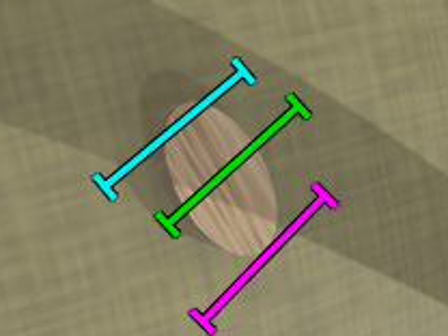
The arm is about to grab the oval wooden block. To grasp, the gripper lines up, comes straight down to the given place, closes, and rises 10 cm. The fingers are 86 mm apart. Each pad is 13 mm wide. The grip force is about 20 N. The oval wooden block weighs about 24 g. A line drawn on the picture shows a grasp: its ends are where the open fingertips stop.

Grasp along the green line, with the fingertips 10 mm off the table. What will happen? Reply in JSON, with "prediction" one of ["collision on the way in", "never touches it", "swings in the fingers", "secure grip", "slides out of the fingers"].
{"prediction": "secure grip"}
